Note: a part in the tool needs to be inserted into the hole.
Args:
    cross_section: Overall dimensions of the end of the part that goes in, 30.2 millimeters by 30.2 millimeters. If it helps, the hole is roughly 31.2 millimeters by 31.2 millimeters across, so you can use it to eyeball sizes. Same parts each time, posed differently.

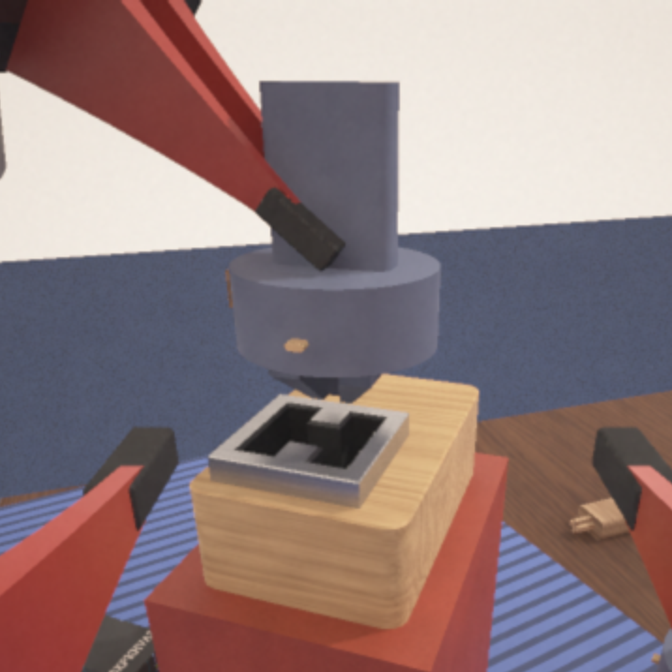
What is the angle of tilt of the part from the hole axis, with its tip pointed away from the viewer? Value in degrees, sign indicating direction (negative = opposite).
0
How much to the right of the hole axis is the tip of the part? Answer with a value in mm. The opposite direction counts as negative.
+8
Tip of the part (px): (339, 393)
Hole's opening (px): (314, 432)

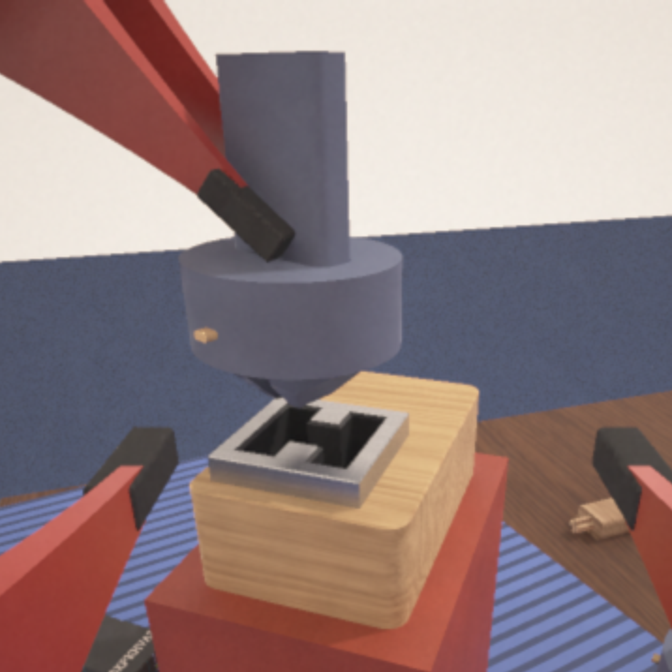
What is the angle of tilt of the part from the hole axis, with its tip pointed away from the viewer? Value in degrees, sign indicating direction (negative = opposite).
0
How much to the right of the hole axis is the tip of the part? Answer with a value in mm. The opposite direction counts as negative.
-3
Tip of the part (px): (300, 394)
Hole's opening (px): (314, 432)

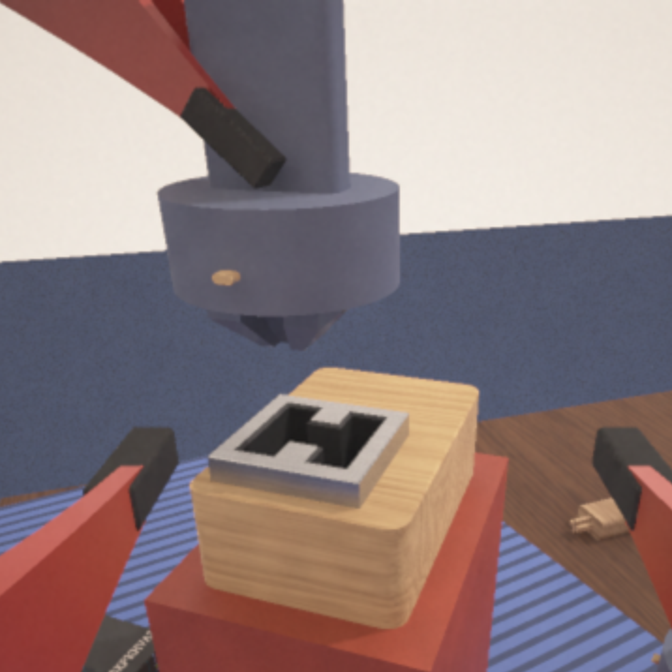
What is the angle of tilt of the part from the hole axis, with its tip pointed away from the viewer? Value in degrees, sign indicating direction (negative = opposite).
+2
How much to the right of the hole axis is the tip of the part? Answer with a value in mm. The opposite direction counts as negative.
-4
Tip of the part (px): (292, 340)
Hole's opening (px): (314, 432)

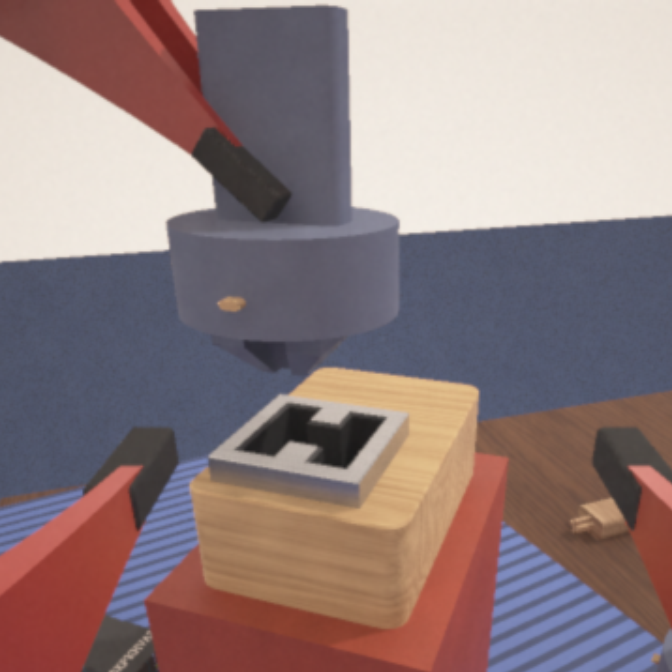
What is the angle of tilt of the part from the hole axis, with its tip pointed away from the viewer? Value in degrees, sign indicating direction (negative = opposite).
-1
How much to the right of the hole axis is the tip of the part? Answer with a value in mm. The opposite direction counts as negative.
-5
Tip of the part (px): (293, 366)
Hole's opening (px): (314, 432)

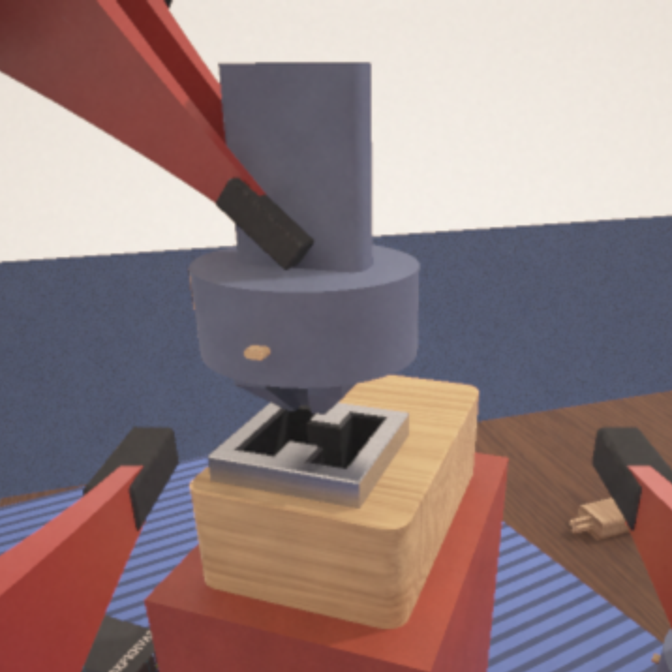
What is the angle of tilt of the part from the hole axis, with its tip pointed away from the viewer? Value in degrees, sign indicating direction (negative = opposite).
0
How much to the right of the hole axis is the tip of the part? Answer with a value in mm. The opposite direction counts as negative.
0
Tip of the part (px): (312, 402)
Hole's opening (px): (314, 432)

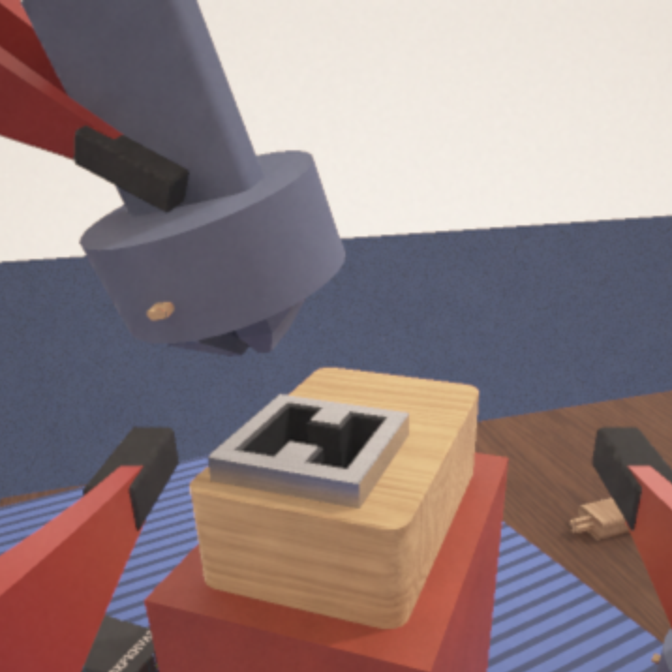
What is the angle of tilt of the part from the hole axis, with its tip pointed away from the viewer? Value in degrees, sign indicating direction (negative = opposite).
+6
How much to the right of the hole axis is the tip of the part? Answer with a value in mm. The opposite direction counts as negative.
-13
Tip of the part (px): (260, 341)
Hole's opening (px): (314, 432)
